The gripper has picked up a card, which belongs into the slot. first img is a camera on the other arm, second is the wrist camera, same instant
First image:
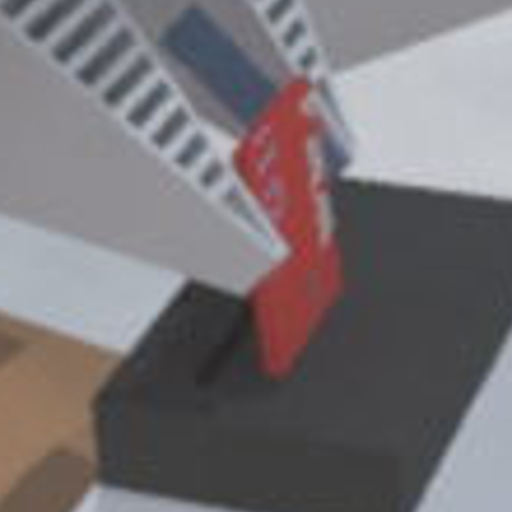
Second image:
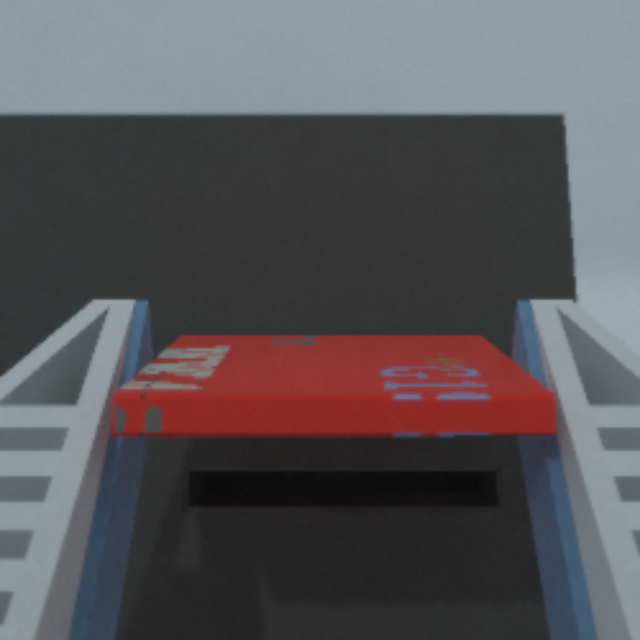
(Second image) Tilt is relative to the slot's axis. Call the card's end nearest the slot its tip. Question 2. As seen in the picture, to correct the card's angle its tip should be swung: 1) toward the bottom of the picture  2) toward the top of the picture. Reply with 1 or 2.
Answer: 1
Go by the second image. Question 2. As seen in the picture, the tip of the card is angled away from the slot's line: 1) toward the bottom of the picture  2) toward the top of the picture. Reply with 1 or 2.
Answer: 2
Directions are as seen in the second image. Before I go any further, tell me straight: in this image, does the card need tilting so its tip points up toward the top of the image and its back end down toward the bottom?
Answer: No
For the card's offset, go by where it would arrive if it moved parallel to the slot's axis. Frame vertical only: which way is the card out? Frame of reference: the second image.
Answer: Toward the top
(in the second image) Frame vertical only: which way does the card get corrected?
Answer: Toward the bottom
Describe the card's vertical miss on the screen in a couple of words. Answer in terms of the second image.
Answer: Too far up
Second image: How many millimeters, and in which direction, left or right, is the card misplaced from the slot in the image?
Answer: 0.9 mm, left
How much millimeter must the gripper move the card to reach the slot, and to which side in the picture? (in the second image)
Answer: 0.9 mm to the right
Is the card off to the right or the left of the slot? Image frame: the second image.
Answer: It's off to the left.
